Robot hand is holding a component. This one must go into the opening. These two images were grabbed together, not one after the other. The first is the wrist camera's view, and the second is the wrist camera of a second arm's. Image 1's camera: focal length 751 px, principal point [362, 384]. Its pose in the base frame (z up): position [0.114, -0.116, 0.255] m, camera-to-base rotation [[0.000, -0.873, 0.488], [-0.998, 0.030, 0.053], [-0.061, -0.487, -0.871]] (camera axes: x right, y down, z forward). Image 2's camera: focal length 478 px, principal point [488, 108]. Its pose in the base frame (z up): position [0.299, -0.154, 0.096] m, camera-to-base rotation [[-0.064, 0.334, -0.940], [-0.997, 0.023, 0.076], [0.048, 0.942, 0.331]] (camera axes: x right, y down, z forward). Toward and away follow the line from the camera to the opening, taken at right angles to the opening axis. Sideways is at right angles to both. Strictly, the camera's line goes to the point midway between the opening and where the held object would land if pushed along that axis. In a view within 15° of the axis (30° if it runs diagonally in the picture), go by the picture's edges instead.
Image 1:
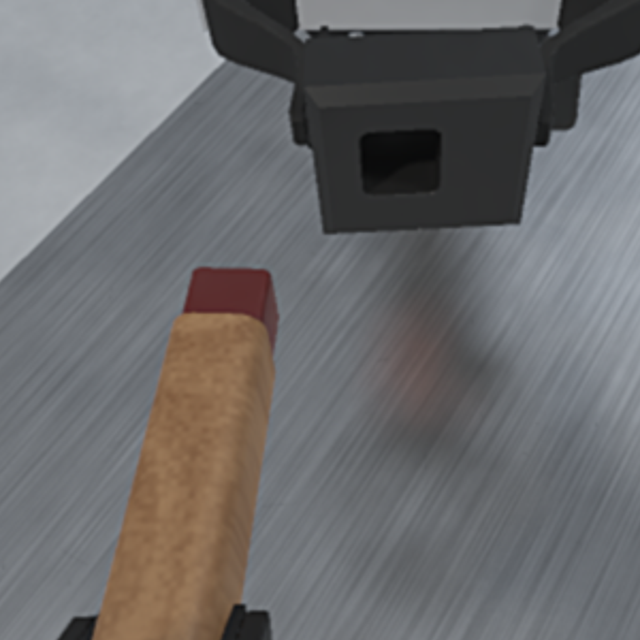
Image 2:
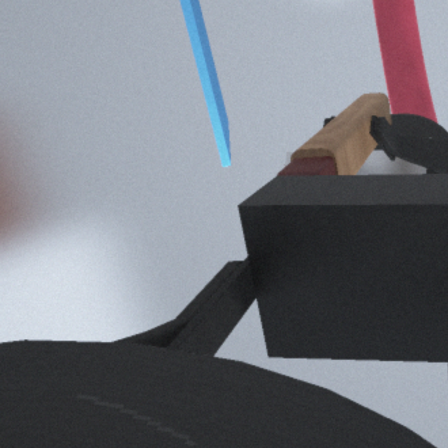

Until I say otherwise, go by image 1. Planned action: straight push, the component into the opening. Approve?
No. Tilt the component's rear end 4° right, pivoting on its leading end. Move the component 26.8 mm right and 4.2 mm closer to the camera. Then push it straight in.
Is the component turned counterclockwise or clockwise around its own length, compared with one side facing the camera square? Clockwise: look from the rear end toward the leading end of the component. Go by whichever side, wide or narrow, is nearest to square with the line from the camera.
counterclockwise
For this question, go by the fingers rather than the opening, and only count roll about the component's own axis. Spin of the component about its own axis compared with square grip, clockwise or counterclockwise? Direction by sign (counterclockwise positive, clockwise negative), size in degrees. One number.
-1
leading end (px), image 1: [237, 292]
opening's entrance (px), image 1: [401, 164]
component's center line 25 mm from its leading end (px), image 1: [210, 429]
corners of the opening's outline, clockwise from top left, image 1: [359, 133], [442, 129], [439, 193], [363, 197]
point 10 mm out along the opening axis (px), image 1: [403, 204]
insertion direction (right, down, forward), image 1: [-0.02, -0.83, 0.56]
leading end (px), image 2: [301, 192]
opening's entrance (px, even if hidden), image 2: [362, 248]
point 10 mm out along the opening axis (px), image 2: [377, 225]
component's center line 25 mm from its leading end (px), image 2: [330, 159]
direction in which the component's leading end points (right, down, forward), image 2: [-0.01, 0.26, -0.97]
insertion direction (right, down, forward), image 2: [-0.09, 0.26, -0.96]
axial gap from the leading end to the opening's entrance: 26.7 mm
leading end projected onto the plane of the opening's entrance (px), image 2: [245, 242]
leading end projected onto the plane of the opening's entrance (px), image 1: [248, 178]
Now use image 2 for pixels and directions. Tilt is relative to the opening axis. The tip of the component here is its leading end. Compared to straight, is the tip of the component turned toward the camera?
Yes
